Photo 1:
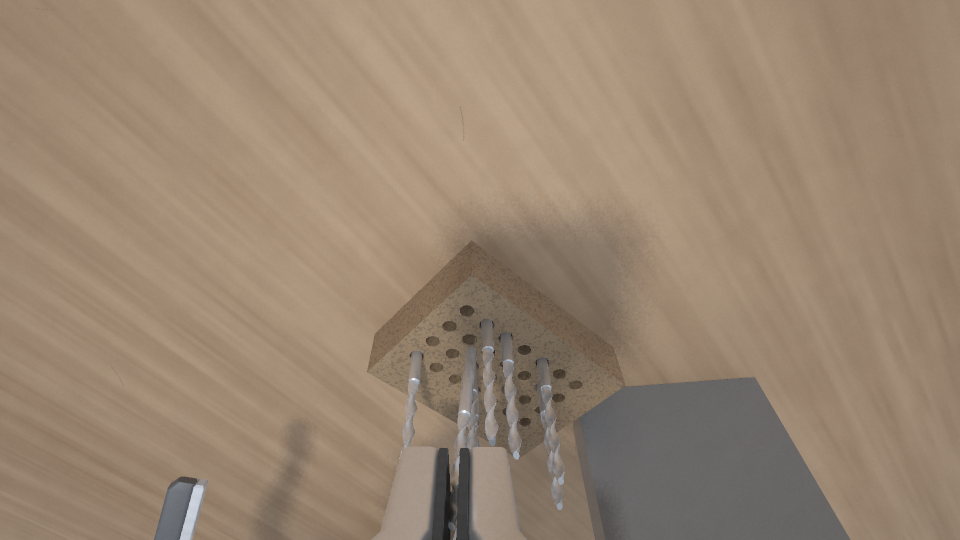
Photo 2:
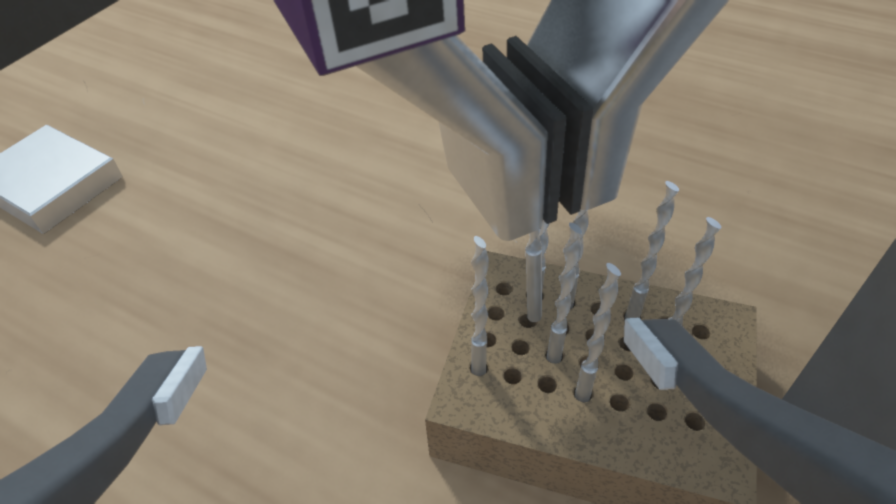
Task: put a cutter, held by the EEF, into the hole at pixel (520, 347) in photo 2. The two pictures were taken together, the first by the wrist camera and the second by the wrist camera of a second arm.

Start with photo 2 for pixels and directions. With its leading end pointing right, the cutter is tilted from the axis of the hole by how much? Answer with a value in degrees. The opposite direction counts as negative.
4
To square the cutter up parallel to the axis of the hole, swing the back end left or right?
Right
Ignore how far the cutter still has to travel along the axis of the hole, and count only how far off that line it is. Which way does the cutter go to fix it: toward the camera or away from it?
Toward the camera, 6.8 mm.
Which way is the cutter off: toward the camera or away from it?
Away from the camera, 6.8 mm.
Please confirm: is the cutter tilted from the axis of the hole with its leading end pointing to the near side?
No
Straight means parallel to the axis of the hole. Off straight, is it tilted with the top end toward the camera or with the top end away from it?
Top toward
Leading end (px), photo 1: [471, 350]
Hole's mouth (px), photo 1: [452, 354]
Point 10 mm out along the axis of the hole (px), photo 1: [451, 378]
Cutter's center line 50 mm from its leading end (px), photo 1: [454, 505]
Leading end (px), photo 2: [534, 317]
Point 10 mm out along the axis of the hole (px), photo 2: [523, 321]
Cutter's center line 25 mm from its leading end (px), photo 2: [533, 247]
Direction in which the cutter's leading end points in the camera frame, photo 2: [0.11, 0.63, 0.77]
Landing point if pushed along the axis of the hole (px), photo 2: [533, 323]
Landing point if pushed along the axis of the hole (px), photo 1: [471, 343]
